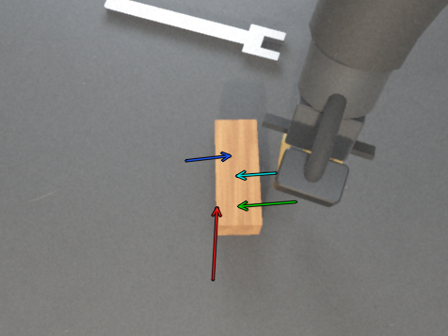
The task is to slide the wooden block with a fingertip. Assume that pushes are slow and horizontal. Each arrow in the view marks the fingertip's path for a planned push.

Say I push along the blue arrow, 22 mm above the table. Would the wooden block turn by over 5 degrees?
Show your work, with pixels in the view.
The push goes from (186, 160) to (229, 155).
In the view, it goes mostly right.
The center of mass is at (236, 177).
The push's line passes above the center of mass.
Pushing right, above the center of mass, turns it clockwise.
Answer: Yes
